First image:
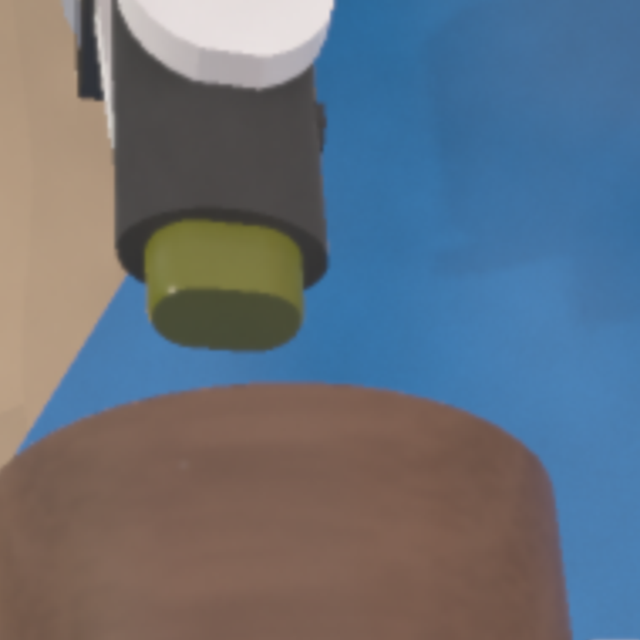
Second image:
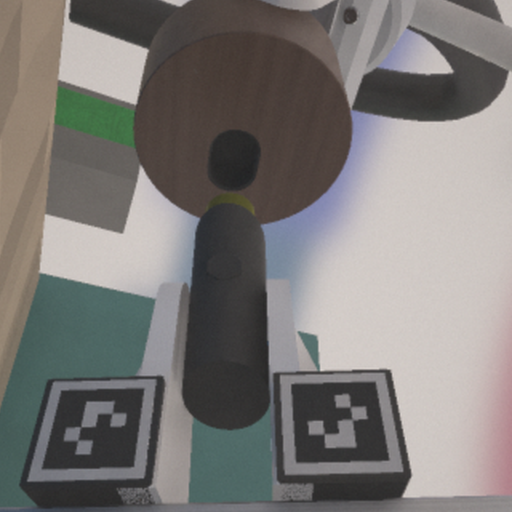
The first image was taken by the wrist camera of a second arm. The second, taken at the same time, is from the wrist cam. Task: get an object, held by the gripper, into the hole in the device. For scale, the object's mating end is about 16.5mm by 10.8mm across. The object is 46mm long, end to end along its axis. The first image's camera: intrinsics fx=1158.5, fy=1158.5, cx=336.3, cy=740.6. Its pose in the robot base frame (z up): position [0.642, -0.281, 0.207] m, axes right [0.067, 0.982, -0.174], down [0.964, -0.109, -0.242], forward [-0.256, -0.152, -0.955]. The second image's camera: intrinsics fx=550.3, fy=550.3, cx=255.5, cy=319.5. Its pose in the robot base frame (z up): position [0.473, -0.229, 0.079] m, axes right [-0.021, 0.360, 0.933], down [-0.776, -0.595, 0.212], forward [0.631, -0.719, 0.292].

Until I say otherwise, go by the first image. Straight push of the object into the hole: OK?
Not yet. Twist the object 12 degrees clockwise, as seen from its rear end. Shift the object 2 mm left and 1 mm towards the camera. Then guide it straight in.
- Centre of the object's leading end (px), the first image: (227, 321)
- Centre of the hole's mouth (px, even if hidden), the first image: (214, 546)
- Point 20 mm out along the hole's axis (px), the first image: (206, 365)
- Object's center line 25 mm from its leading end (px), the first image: (217, 124)
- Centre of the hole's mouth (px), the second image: (233, 161)
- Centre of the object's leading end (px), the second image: (231, 221)
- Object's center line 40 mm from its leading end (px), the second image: (227, 370)
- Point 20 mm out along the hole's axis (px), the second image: (233, 213)
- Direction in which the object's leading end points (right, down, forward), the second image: [-0.01, -0.77, 0.63]
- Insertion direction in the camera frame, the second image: [-0.03, -0.78, 0.63]
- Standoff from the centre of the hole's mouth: 26 mm
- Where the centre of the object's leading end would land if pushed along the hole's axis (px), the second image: (231, 153)
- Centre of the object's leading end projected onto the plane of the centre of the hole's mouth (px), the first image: (238, 549)
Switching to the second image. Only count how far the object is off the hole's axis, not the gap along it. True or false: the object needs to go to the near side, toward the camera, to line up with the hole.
False
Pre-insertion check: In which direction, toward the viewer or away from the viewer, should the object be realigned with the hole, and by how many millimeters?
Away from the viewer, 2 mm
